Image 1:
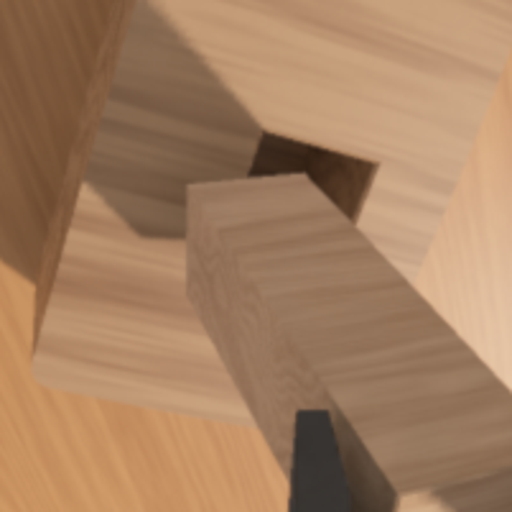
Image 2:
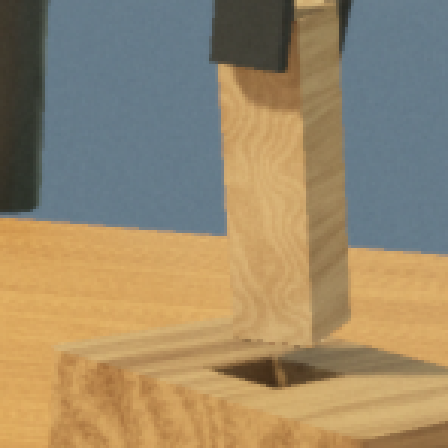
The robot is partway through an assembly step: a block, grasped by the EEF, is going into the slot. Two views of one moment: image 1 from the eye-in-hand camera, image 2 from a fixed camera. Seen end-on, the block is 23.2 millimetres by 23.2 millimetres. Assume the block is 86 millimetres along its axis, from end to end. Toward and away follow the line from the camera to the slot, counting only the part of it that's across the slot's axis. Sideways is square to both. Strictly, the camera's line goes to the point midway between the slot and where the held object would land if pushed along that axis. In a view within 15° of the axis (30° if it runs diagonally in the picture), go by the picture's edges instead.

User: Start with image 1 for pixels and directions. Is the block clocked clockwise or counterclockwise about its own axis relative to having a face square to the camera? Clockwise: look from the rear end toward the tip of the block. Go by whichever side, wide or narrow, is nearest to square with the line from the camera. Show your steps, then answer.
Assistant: Across its tip, its midline runs from (185,239) to (298,227)
Square to the camera, that would run from (195,268) to (291,197)
So it's rolled about 34° clockwise
=> clockwise
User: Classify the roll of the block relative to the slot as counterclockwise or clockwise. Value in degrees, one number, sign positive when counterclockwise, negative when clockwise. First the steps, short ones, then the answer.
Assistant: Across its tip, its midline runs from (185,239) to (298,227)
Matched to the slot, that would run from (188,223) to (295,243)
So it's rolled about 17° counterclockwise
=> +17
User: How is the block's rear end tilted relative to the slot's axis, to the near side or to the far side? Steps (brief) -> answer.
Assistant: If it were straight, the block would be seen about 26° from end-on
It's seen about 33° from end-on
Its rear end leans 33 - 26 = 7° to the far side, so its tip points to the near side
=> far side
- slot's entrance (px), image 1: (300,204)
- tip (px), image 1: (243,233)
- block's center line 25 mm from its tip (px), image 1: (290,297)
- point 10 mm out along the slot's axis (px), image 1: (312,223)
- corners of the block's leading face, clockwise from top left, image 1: (186,183), (303,172), (294,278), (185,292)
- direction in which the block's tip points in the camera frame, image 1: [-0.26, -0.45, 0.86]
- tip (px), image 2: (292,329)
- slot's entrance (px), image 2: (274,372)
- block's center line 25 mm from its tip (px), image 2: (288,239)
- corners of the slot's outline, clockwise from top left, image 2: (207,368), (273,356), (342,375), (275,388)
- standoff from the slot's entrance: 8.7 mm
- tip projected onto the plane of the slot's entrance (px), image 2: (290,361)
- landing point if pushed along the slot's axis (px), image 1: (235,215)
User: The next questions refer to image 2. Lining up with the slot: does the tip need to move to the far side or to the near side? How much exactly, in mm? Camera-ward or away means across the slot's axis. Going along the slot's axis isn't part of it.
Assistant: 12.9 mm to the near side
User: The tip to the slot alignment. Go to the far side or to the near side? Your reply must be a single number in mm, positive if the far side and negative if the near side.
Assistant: -12.9
